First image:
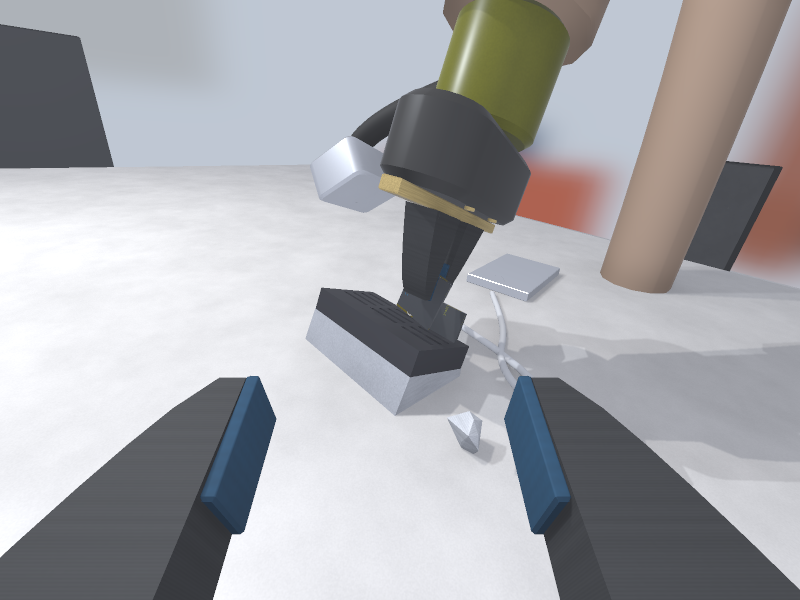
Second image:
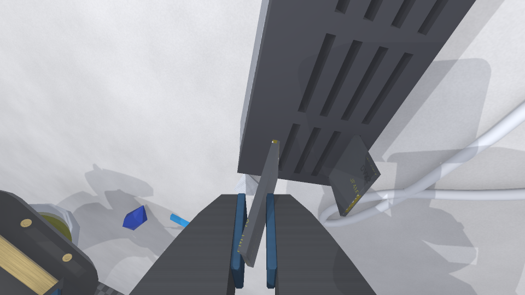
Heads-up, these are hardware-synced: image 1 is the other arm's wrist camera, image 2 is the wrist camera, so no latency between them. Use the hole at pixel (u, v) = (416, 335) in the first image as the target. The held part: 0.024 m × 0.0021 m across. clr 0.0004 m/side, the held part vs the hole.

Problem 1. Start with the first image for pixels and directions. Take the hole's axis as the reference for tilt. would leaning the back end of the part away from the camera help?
yes
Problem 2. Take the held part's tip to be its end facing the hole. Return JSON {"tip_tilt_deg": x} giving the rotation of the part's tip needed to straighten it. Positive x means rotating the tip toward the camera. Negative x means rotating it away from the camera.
{"tip_tilt_deg": 20.6}
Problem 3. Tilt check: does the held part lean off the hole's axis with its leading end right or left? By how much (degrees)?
left, 5.9 deg
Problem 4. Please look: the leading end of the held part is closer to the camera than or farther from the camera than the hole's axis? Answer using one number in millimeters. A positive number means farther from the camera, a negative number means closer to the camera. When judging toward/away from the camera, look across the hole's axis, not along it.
-3
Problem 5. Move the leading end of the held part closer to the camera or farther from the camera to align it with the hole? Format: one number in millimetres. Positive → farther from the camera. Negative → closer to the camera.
+3
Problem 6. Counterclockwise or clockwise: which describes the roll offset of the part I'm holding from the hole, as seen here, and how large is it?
Counterclockwise, 12.1°.
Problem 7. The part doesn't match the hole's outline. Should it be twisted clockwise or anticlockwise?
clockwise
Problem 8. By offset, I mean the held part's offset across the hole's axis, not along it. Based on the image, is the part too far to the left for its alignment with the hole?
Yes
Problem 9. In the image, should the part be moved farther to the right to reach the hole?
Yes
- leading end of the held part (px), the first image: (412, 317)
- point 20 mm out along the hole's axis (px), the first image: (427, 303)
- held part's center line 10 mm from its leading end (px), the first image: (418, 303)
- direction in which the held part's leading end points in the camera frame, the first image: [-0.33, 0.77, 0.55]
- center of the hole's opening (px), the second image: (287, 149)
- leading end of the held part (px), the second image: (275, 160)
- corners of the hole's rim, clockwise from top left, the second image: (293, 123), (300, 124), (282, 171), (275, 170)
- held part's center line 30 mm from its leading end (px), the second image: (248, 253)
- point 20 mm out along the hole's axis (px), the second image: (292, 190)
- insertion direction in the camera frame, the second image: [0.00, -0.65, 0.76]
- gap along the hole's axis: 10 mm
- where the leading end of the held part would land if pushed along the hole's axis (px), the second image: (274, 141)
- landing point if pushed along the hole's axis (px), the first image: (406, 333)
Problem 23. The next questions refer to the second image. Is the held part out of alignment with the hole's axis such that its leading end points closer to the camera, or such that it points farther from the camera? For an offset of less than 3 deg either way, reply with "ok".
closer
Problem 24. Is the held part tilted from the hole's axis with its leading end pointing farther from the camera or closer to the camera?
closer
